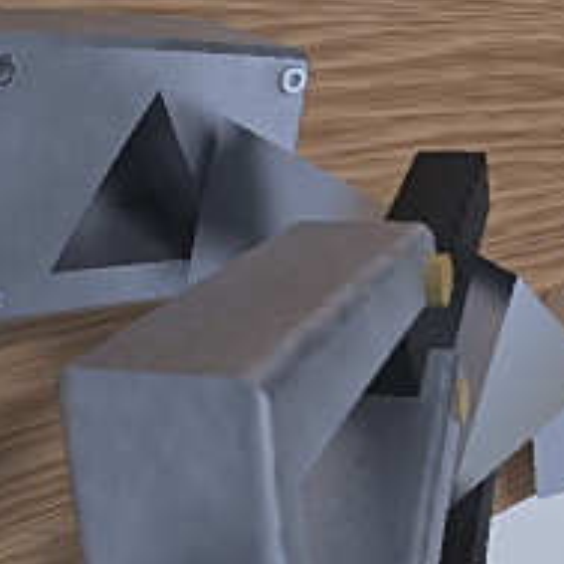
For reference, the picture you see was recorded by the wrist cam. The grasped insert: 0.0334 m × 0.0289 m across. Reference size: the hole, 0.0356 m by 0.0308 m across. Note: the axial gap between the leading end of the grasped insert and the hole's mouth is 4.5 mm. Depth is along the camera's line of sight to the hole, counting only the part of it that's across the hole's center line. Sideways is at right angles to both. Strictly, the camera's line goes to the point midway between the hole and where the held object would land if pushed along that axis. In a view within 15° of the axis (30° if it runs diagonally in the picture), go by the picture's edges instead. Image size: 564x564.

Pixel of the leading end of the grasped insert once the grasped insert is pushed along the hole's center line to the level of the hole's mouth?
(233, 202)

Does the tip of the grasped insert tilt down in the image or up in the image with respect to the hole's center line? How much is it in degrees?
up, 1 degree

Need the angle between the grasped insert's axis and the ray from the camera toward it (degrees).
38 degrees

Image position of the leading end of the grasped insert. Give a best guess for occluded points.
(245, 209)

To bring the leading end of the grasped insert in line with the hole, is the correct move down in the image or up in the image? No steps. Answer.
down

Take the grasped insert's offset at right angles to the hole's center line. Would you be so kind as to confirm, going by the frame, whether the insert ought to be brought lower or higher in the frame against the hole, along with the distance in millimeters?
Lower, 10 mm

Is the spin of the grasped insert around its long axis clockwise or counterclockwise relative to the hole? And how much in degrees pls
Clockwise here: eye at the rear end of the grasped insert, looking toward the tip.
counterclockwise, 25 degrees

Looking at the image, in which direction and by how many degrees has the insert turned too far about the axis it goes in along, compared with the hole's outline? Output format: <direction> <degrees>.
counterclockwise 25

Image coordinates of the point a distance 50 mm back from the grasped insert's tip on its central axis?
(425, 326)

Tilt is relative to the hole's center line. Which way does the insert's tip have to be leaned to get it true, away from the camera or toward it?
Away

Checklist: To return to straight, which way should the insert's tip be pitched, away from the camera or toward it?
The tip should be pitched 3° away from the camera.

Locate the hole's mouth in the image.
(145, 207)

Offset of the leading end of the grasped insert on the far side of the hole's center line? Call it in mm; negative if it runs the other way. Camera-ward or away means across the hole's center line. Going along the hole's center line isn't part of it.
16

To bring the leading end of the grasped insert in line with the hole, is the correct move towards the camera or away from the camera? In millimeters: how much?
towards, 16 mm
